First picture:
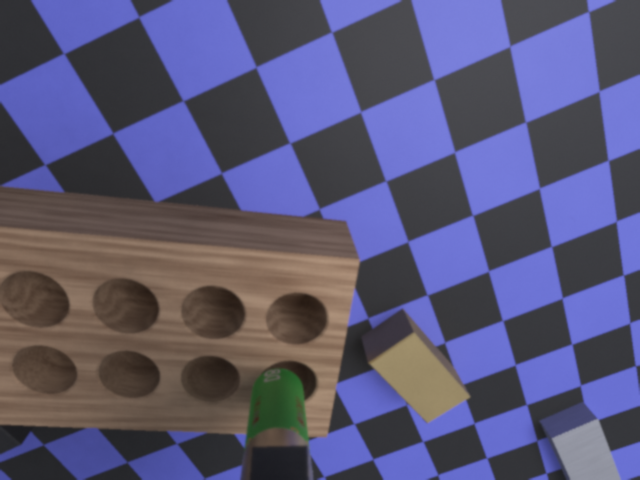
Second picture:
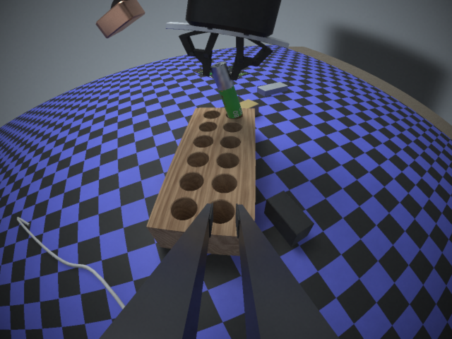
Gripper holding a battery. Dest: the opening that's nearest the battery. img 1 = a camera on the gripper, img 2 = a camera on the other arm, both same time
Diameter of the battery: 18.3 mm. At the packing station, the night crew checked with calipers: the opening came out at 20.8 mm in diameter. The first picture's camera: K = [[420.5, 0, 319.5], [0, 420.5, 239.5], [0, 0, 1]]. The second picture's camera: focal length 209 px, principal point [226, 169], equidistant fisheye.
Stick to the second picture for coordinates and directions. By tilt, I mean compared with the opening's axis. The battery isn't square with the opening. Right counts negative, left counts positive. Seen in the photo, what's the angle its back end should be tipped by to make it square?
-16°
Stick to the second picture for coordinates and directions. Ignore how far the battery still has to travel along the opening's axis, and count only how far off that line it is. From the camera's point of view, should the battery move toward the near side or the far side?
Toward the far side.
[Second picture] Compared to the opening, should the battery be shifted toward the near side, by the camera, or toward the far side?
Toward the far side, 3.8 mm.
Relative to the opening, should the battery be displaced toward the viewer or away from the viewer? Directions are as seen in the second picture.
Away from the viewer
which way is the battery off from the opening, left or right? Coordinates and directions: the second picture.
right
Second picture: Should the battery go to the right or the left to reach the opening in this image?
The left
